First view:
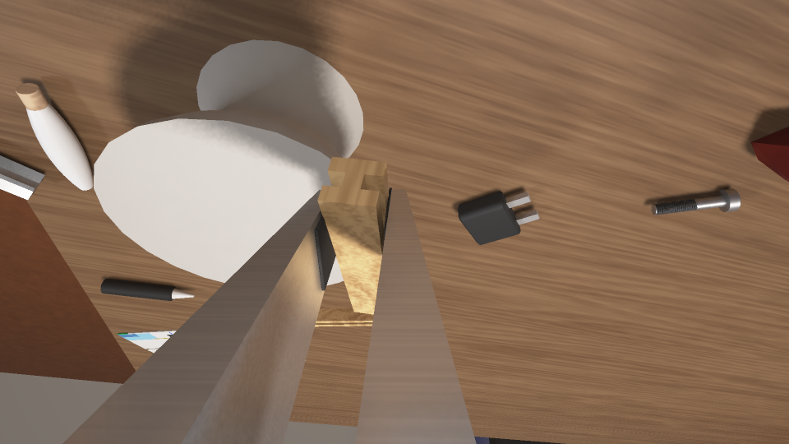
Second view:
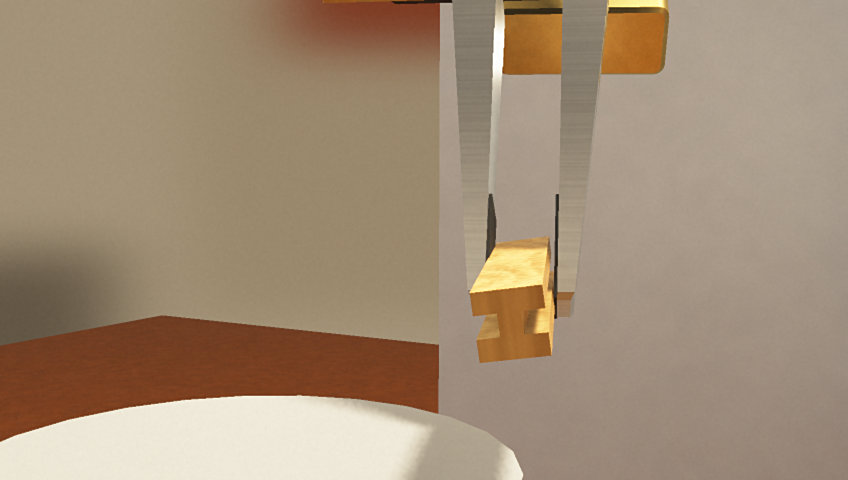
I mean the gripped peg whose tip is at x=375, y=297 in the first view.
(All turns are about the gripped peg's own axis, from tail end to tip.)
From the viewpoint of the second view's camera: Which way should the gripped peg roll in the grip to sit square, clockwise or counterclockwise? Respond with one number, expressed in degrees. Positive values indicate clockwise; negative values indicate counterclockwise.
8
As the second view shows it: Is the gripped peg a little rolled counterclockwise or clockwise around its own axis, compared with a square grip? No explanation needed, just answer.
counterclockwise
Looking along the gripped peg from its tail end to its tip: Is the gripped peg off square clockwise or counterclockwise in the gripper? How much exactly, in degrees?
clockwise, 8°
